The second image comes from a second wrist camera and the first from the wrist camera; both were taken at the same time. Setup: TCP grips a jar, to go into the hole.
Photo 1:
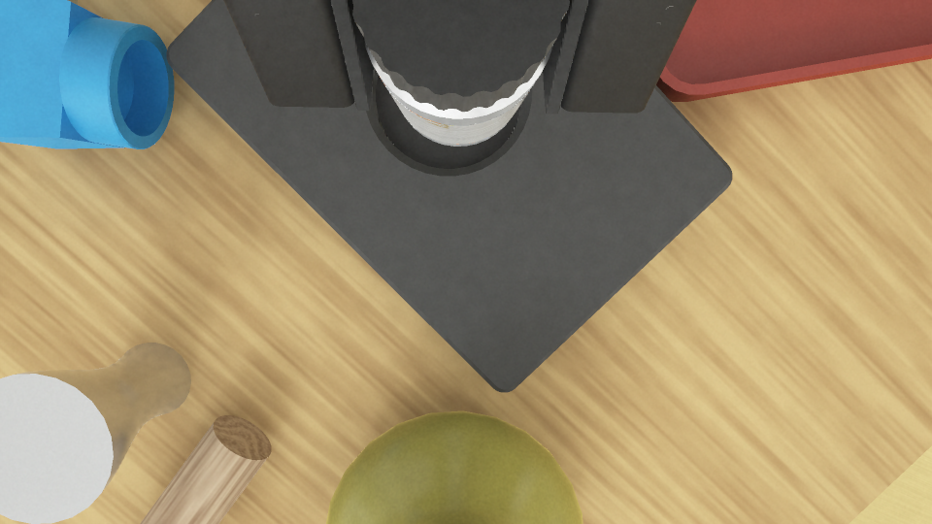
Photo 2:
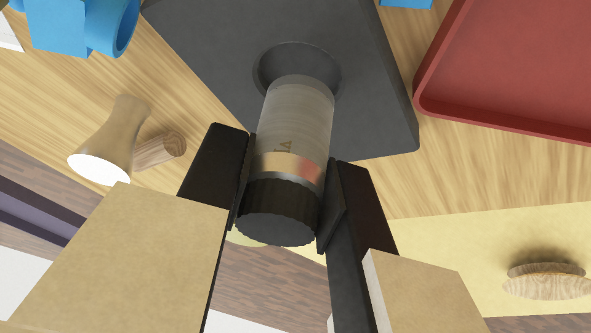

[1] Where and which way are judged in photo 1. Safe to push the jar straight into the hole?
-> Yes. It's lined up and straight, so push it straight in.
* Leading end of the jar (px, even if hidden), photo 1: (458, 83)
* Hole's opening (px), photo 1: (448, 90)
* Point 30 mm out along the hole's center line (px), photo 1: (445, 59)
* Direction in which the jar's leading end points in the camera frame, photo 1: [-0.02, -0.11, 0.99]
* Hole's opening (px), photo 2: (298, 80)
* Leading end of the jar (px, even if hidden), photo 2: (301, 96)
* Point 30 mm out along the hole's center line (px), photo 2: (286, 137)
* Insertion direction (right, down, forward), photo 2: [0.15, -0.83, 0.54]
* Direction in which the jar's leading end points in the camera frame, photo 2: [0.15, -0.83, 0.54]
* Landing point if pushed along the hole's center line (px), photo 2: (303, 82)
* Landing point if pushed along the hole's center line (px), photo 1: (458, 90)
